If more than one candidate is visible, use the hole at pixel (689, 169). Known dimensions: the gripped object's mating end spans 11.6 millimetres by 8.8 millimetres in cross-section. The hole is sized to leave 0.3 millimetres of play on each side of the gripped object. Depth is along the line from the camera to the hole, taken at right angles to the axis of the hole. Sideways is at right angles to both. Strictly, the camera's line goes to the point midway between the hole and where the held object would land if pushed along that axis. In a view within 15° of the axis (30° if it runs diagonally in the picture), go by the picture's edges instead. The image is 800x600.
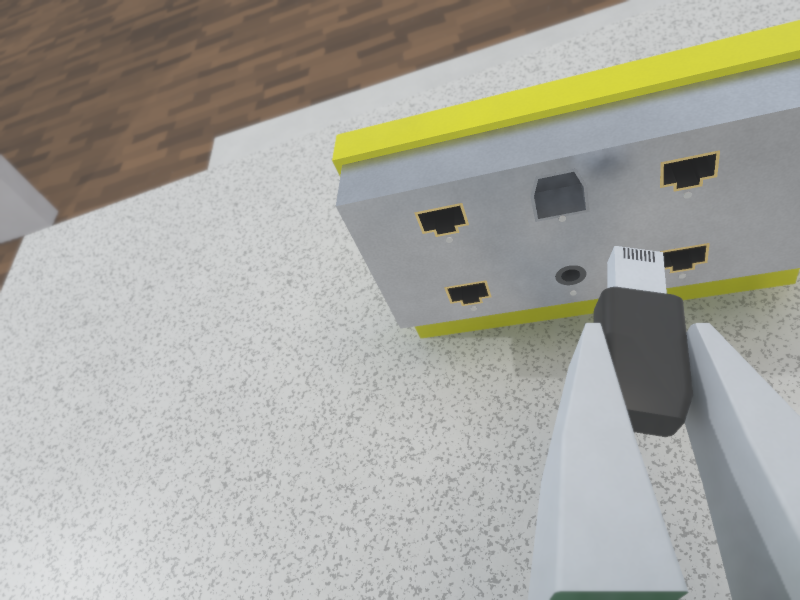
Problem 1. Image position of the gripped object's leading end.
[634, 256]

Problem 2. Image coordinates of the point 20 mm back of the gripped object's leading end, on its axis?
[637, 322]

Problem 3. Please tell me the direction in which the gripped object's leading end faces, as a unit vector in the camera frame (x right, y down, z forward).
[0.18, -0.80, 0.57]

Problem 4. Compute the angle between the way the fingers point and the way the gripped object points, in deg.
11

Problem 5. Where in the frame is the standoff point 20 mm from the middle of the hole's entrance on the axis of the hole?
[711, 225]

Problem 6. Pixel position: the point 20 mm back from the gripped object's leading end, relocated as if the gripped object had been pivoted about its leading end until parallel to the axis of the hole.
[651, 320]

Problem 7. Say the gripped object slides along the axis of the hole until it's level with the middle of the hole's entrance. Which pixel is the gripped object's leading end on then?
[620, 206]

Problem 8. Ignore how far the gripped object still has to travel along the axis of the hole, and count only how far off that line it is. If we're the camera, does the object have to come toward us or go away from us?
toward us

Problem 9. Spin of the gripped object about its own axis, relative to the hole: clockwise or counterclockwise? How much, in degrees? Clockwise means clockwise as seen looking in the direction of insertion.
18° clockwise

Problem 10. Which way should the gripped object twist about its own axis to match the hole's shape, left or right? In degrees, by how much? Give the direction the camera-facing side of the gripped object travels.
18° left

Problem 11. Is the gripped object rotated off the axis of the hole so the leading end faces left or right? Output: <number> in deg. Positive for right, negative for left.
+8

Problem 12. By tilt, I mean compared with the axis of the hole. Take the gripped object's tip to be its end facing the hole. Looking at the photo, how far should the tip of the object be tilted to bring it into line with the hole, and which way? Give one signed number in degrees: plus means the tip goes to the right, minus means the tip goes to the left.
-8°

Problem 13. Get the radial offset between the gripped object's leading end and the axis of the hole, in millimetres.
18.7
